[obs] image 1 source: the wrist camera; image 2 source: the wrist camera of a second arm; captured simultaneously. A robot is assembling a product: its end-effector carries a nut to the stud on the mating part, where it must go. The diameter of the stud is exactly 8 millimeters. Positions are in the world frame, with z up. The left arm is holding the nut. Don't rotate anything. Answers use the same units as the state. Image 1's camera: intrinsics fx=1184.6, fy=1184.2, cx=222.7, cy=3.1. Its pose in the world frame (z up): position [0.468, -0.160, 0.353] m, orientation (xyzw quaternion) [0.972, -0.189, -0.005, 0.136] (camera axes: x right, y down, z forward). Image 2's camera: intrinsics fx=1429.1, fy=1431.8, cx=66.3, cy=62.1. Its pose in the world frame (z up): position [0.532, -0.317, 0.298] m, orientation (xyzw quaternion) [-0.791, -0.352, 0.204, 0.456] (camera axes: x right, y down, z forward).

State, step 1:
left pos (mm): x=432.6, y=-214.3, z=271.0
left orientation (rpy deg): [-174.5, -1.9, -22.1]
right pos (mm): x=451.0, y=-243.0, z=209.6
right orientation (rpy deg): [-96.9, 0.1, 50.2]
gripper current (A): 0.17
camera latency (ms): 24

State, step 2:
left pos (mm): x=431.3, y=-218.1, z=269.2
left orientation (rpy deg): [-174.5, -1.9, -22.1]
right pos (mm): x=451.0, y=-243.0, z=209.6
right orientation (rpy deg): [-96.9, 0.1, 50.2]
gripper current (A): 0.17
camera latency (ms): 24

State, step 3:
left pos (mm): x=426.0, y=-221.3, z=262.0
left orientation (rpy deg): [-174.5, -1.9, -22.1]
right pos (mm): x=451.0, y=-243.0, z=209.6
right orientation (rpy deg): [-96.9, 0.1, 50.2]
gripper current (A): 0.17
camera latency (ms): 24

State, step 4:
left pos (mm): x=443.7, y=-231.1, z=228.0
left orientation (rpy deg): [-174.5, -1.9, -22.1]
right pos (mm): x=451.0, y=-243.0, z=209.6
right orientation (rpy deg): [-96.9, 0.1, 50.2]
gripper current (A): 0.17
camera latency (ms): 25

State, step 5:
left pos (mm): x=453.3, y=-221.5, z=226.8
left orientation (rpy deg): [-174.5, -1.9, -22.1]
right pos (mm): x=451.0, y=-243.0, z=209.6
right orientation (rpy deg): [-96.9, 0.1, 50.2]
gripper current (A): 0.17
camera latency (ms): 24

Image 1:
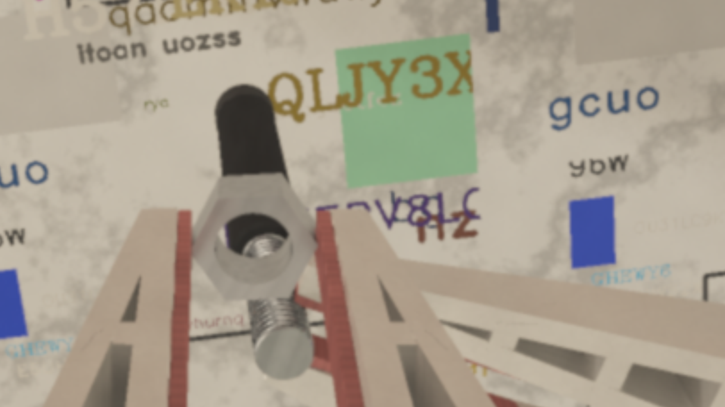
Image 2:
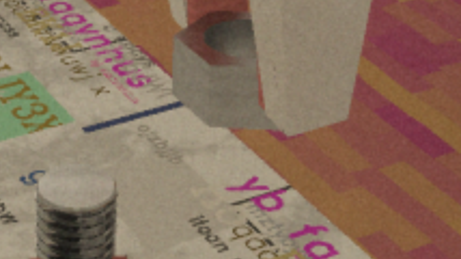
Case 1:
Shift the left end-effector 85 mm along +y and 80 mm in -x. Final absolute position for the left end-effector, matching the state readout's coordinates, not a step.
x=373.3, y=-136.5, z=226.8

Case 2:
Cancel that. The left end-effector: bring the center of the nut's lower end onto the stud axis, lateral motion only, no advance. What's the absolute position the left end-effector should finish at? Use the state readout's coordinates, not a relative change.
x=450.0, y=-241.4, z=226.8
